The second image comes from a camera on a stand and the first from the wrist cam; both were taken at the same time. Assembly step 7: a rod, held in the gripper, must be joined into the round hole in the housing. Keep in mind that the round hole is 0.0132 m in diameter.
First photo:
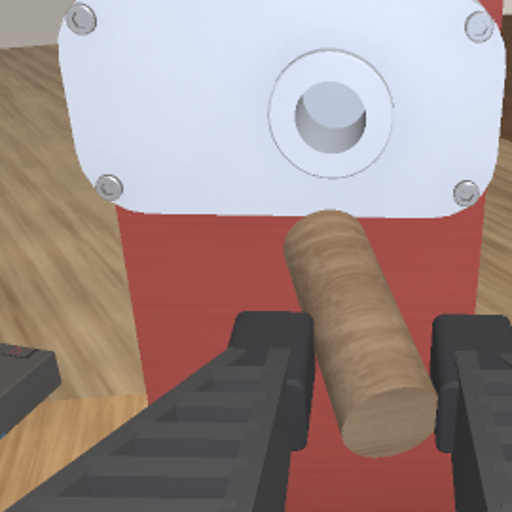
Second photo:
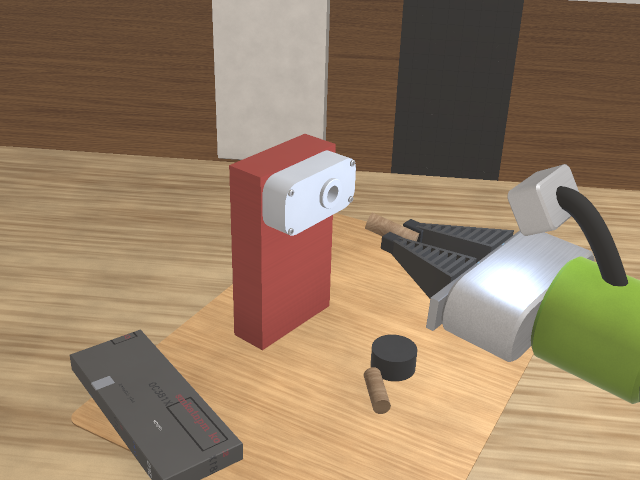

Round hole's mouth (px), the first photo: (330, 118)
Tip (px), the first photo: (324, 245)
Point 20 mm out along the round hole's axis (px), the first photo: (324, 150)
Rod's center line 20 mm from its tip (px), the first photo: (357, 330)
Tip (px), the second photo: (368, 220)
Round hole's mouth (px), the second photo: (332, 194)
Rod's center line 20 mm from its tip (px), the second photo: (393, 231)
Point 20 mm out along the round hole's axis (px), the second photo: (354, 202)
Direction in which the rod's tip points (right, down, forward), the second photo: [-0.89, -0.41, 0.21]
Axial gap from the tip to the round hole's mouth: 33.7 mm
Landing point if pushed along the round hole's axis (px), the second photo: (332, 206)
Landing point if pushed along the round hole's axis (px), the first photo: (335, 174)

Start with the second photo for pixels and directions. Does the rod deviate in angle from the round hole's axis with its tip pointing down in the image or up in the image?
Up

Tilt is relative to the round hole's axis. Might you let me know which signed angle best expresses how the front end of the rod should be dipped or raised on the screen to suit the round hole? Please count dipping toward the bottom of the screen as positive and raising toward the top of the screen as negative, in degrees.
+2.8°

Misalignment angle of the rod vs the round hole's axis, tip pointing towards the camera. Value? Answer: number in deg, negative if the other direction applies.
21.1

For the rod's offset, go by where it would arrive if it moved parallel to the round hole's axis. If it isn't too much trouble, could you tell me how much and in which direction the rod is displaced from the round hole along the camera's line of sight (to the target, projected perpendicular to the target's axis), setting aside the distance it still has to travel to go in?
6.3 mm away from the camera

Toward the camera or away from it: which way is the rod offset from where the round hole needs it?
Away

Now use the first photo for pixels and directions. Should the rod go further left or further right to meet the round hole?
left

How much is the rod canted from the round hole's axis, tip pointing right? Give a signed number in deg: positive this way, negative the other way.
-18.4

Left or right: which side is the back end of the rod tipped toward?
Right
